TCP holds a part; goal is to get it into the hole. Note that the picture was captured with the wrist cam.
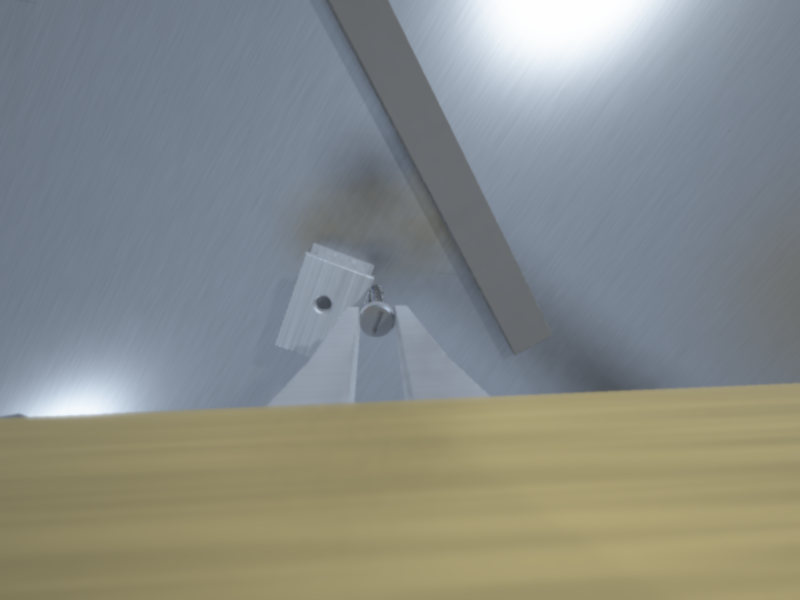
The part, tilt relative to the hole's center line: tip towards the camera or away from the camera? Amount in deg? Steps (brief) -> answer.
If it were straight, the part would be seen about 14° from end-on
It's seen about 14° from end-on
Its rear end leans 14 - 14 = 0°
=> 0°
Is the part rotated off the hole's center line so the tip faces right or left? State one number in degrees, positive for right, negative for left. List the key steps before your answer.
Tip at (376, 291)
30 mm back along its center line: (376, 313)
If it were straight, that would be at (376, 313)
The difference has a component of 0.0 px right
At about 2.91 px/mm, that's 0.0 / 2.91 = 0.0 mm
Its rear end leans asin(0.0 / 30) = 0° that way
=> 0
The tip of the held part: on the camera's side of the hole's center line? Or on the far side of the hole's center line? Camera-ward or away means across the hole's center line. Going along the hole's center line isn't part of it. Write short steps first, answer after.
Tip at (376, 291), hole at (323, 304)
Gap along the axis ≈ 2.2 mm
Pushed straight in, it lands at (376, 289)
Its miss has a component of 24.3 px towards the camera
Scale that way ≈ 2.33 px/mm
Offset = 24.3 / 2.33 = 10.4 mm
=> camera's side
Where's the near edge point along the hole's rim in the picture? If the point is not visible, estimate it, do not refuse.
(324, 296)
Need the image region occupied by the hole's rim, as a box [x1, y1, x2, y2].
[314, 296, 331, 312]
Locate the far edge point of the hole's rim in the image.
(321, 312)
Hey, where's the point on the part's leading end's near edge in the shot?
(377, 284)
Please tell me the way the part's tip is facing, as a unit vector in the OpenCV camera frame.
[-0.06, -0.27, 0.96]
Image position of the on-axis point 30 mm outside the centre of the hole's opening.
(313, 328)
